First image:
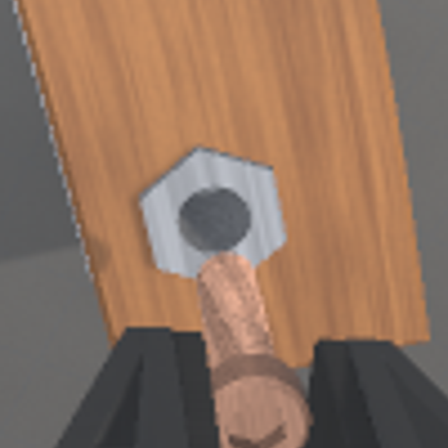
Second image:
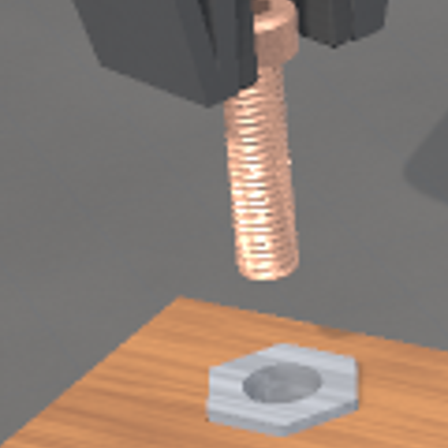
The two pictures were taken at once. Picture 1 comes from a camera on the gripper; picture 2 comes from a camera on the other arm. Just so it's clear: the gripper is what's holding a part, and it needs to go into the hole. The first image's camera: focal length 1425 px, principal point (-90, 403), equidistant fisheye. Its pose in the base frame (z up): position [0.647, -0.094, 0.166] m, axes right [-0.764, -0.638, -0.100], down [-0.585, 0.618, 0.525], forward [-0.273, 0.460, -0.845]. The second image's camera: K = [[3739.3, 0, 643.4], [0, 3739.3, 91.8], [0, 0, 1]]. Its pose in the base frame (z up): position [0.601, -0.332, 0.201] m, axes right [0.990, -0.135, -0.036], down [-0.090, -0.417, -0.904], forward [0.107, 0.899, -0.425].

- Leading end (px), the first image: (225, 278)
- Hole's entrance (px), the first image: (214, 220)
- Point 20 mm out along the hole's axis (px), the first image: (237, 329)
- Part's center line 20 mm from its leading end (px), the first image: (251, 407)
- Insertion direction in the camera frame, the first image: [0.10, -0.53, 0.84]
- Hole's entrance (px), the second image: (282, 383)
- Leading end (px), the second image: (268, 267)
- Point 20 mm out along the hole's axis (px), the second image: (262, 163)
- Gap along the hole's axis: 10.6 mm
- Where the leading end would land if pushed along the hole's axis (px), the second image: (278, 382)
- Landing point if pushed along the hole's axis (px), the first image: (214, 224)
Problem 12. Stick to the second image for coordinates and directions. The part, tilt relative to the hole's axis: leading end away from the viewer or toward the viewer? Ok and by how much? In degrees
0°
